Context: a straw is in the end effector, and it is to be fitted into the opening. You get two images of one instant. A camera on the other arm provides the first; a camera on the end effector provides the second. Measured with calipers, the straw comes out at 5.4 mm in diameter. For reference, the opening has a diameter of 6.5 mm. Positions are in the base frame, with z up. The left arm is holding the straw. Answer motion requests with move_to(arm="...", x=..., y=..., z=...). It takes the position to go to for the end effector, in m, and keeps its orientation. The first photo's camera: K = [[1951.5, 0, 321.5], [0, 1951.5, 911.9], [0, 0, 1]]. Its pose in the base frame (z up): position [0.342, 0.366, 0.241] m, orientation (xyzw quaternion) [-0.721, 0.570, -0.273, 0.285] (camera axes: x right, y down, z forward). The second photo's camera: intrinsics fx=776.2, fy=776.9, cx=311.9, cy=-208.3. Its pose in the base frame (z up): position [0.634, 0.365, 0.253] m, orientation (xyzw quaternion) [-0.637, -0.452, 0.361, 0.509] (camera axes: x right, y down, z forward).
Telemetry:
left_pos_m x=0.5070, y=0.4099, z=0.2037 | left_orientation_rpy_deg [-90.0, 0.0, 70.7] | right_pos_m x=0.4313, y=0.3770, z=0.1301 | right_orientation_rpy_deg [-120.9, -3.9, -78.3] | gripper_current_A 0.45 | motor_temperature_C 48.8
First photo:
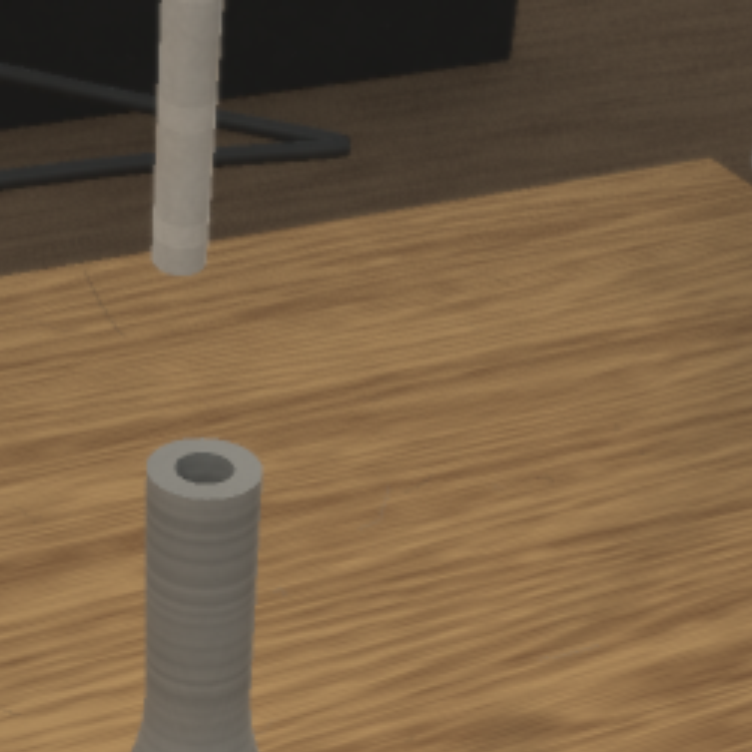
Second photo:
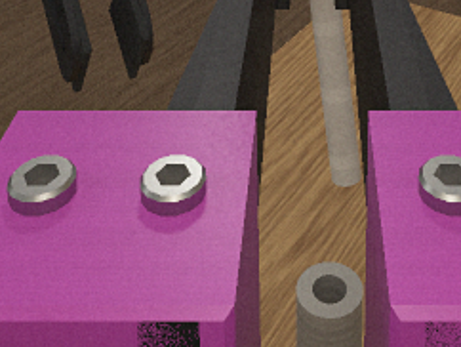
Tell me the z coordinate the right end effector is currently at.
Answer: 0.1301 m
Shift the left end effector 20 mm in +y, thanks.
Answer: move_to(arm="left", x=0.5070, y=0.4299, z=0.2037)
